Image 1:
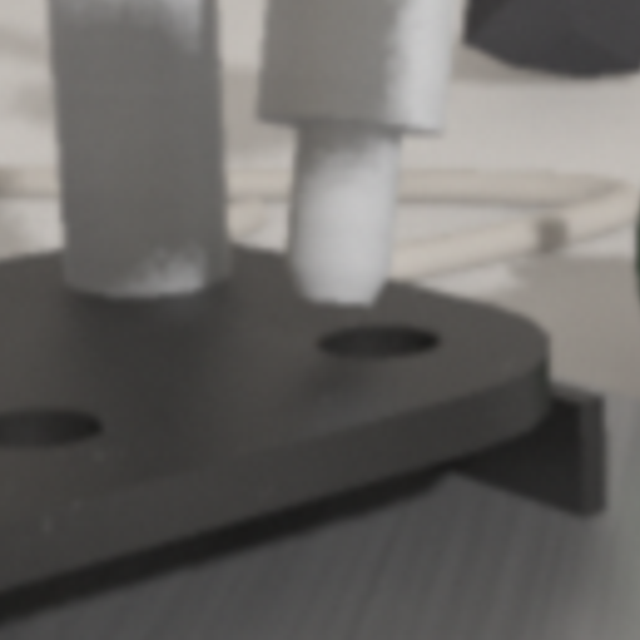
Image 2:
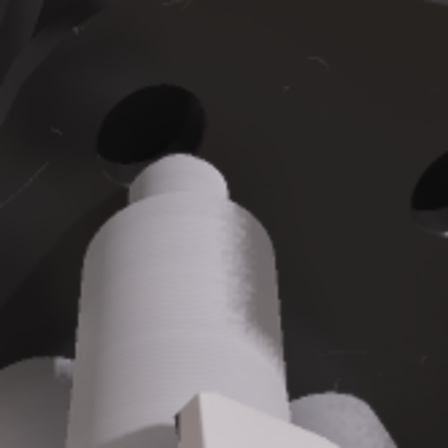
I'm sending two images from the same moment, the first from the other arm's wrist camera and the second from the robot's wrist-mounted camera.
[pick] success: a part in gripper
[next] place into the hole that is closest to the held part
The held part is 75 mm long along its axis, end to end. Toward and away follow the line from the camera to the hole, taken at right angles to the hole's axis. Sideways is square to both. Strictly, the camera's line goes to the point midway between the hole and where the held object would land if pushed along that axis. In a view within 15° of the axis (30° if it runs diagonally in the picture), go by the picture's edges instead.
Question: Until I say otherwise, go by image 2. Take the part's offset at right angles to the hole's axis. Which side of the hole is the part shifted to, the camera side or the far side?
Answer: The far side, 3.7 mm.
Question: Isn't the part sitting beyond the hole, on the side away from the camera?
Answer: Yes
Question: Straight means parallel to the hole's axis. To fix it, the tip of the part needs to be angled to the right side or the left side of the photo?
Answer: It needs to be angled to the left side.
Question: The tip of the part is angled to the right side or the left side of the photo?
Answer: It is angled to the right side.
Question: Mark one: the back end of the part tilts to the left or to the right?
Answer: left
